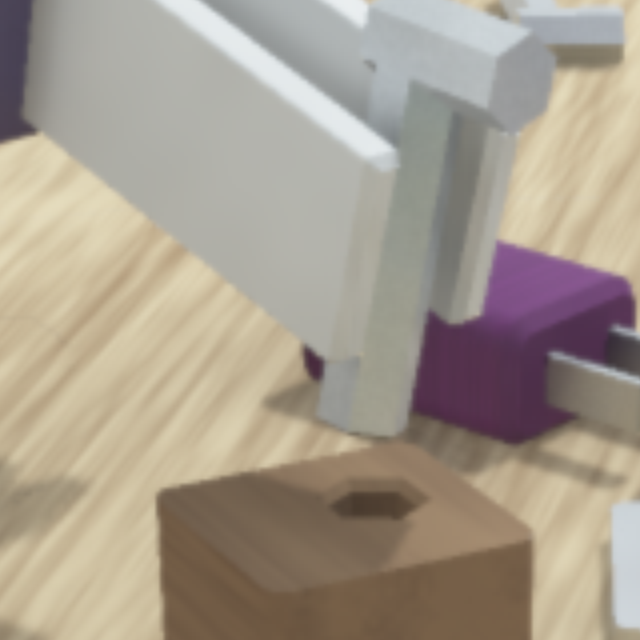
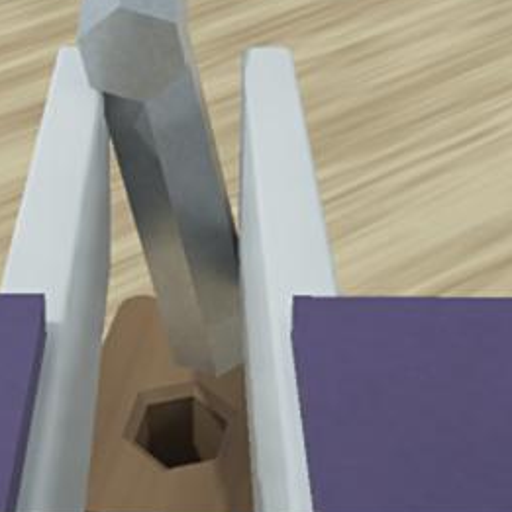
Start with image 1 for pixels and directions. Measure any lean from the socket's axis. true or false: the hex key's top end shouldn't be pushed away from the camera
true

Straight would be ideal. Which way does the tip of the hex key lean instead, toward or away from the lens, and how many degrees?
Toward the lens, 6°

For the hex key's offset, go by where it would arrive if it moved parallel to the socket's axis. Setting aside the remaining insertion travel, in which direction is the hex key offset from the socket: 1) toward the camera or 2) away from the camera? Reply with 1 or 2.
1

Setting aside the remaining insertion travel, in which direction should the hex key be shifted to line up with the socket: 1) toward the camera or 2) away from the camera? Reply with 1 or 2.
2

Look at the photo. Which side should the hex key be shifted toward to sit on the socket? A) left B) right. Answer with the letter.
B

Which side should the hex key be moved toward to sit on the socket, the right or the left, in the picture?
right

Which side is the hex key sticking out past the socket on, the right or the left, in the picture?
left

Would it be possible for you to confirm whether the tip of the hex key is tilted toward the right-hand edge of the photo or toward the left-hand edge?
It is tilted toward the left-hand edge.

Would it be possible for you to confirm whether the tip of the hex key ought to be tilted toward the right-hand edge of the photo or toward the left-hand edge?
It ought to be tilted toward the right-hand edge.

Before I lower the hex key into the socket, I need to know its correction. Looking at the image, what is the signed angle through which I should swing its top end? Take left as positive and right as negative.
11°
